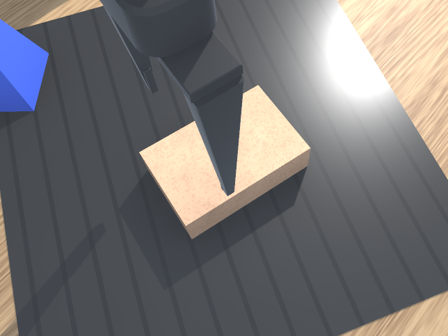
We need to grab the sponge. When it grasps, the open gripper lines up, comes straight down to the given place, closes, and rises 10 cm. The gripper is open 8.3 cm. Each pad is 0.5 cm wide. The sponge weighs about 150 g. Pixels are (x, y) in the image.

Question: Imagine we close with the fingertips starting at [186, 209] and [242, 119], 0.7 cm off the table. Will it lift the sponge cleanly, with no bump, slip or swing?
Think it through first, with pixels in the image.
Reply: Way in: a finger hits the sponge at [178, 199].
Answer: No.
